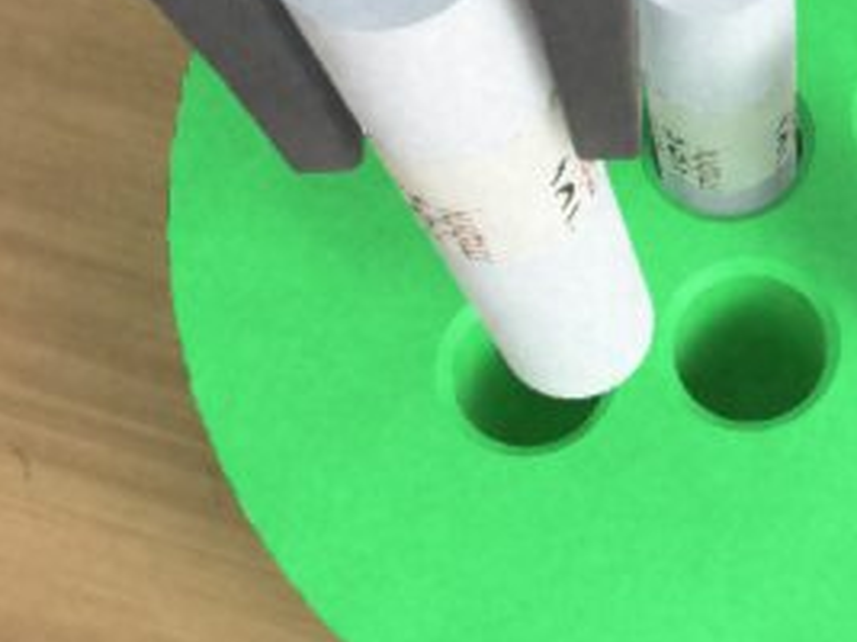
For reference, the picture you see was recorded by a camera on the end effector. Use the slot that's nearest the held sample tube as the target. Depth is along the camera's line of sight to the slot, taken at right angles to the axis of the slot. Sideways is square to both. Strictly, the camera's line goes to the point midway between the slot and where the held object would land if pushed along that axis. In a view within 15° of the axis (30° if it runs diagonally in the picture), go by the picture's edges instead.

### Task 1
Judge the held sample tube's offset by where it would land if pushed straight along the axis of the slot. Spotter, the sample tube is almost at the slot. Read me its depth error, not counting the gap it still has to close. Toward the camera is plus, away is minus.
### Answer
+3.1 mm
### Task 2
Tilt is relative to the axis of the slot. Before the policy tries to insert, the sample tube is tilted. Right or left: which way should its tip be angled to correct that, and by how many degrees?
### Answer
Left, 2 degrees
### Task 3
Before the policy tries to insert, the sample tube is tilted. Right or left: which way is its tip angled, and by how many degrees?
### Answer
Right, 2 degrees
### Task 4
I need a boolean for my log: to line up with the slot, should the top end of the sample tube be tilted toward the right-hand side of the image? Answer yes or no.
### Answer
yes
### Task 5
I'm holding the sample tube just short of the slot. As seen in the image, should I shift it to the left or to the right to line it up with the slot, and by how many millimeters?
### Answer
To the left, 6.7 mm
